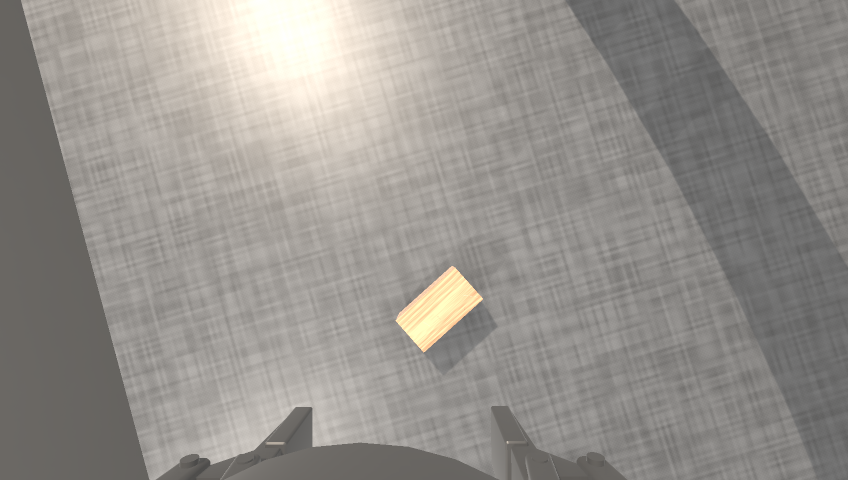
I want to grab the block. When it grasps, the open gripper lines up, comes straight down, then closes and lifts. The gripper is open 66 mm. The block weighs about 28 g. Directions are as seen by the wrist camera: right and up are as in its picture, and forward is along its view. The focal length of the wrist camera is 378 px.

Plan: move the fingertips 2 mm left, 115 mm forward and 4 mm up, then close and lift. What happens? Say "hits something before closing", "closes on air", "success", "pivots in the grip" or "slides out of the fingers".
slides out of the fingers

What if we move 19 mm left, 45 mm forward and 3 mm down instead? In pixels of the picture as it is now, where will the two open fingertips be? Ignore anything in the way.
(300, 394) and (435, 393)

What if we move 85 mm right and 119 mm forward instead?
(487, 346) and (584, 345)
